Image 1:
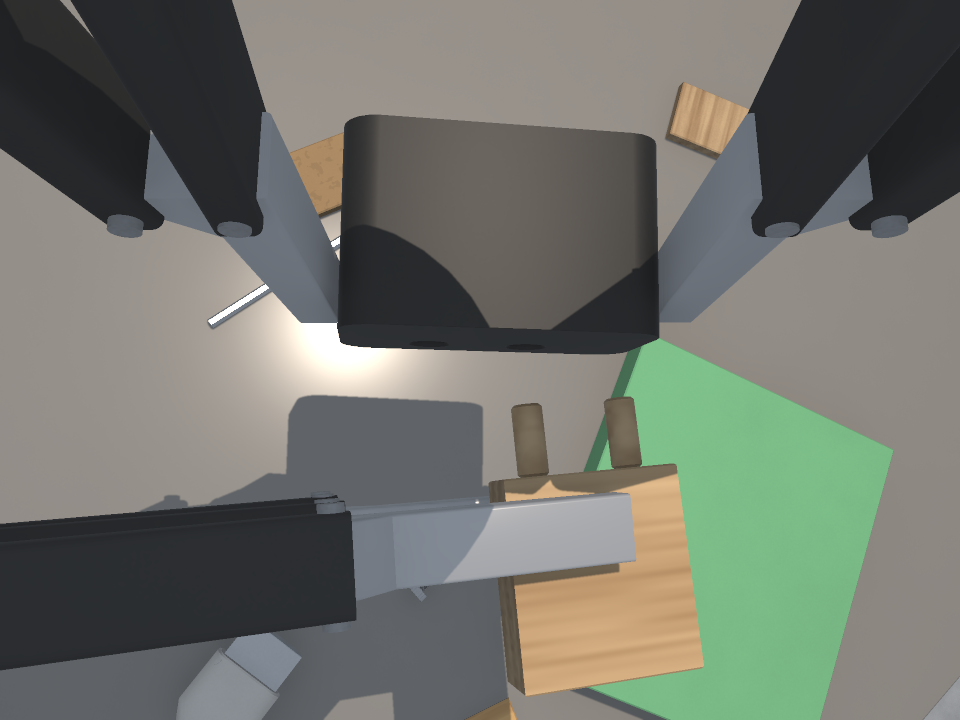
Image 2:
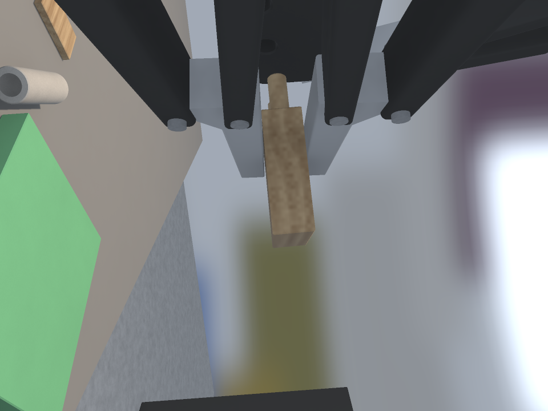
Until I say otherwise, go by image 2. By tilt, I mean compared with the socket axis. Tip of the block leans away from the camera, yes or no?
No
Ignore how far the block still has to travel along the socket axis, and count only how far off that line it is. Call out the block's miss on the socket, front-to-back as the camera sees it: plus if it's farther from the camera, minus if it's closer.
+20.3 mm
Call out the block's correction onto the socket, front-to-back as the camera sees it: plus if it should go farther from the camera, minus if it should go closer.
-20.3 mm
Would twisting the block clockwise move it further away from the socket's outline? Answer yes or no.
Yes
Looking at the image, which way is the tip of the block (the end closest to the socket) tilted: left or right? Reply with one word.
left
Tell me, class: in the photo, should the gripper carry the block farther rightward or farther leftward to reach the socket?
It should carry it farther leftward.
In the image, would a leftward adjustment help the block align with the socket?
Yes
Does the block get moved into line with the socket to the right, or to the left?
left
